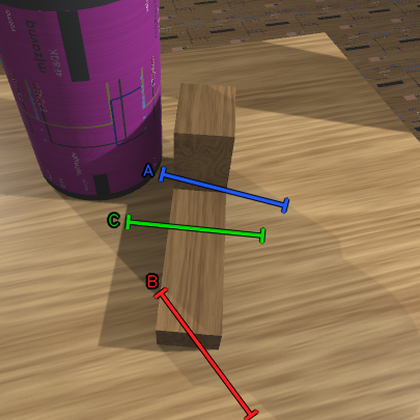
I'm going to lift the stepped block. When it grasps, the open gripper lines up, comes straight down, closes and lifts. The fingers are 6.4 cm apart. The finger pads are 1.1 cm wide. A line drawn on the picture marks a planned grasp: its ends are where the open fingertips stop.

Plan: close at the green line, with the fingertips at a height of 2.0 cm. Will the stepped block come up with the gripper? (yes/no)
no
